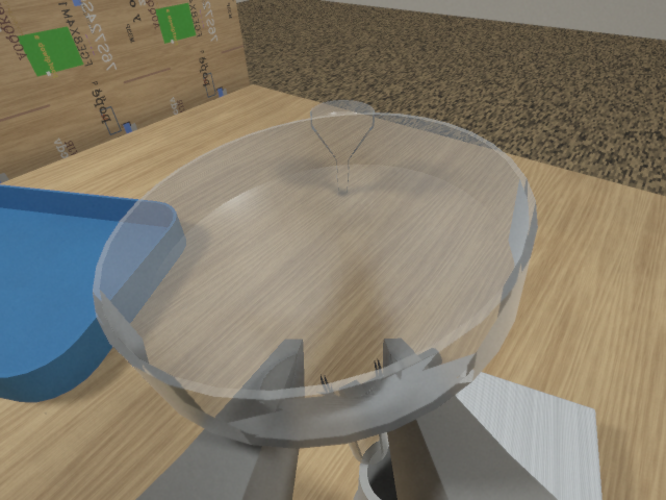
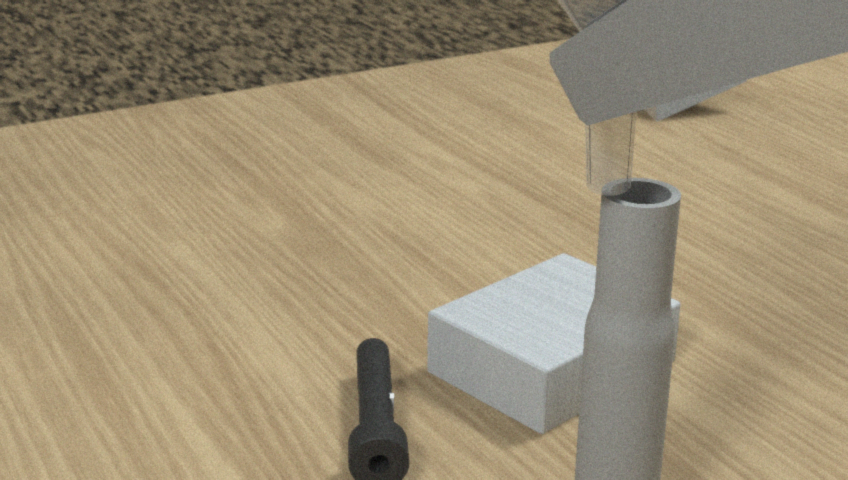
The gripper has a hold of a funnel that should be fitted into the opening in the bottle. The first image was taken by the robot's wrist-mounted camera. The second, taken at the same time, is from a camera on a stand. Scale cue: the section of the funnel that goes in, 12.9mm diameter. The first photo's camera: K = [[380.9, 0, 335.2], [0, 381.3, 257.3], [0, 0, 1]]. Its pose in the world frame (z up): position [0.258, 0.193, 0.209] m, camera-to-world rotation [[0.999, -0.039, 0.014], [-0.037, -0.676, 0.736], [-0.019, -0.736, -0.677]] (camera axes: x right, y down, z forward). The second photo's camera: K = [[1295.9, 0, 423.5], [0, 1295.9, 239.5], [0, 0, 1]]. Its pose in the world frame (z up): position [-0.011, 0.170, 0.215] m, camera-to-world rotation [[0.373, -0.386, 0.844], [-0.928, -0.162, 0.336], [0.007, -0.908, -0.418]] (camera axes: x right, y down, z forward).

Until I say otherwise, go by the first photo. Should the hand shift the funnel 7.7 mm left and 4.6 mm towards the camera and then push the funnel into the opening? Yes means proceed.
No. That move goes the wrong way. Swing the funnel's tail end 8° right and 2° away from the camera, pivoting on its leading end. Shift the funnel 7.7 mm right and 4.6 mm towards the camera. Then guide it straight in.
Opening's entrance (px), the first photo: [394, 474]
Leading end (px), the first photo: [369, 444]
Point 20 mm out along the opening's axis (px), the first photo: [401, 443]
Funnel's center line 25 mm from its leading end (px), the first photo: [358, 401]
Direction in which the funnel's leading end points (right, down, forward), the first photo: [0.16, 0.73, 0.67]
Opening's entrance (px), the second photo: [641, 192]
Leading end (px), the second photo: [608, 184]
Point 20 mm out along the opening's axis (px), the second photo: [647, 112]
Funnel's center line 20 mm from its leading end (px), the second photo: [610, 107]
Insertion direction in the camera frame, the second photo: [-0.01, 0.91, 0.42]
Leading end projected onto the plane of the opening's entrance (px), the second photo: [607, 197]
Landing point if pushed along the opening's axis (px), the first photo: [368, 449]
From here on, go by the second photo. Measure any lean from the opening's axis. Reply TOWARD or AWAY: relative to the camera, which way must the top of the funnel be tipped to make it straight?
AWAY
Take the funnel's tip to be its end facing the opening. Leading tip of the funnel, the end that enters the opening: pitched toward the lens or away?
Away
